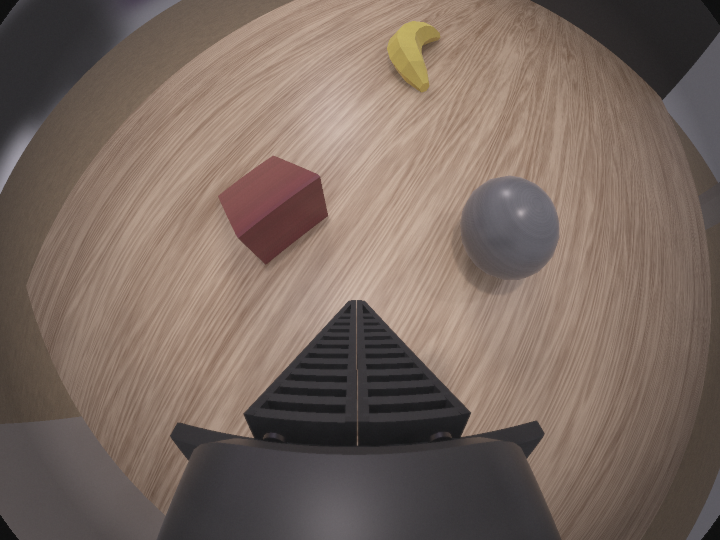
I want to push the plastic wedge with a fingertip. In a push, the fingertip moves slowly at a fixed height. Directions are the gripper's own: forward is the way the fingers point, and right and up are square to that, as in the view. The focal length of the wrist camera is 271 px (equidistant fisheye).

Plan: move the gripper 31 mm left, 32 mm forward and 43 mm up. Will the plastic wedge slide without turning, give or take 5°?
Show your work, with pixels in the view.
The push goes from (356, 308) to (299, 211).
In the view, it goes mostly up.
The center of mass is at (270, 203).
The push's line passes right of the center of mass.
Pushing up, right of the center of mass, turns it counterclockwise.
Answer: No

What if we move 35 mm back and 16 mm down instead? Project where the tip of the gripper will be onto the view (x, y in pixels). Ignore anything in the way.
(357, 383)

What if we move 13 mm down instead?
(356, 331)
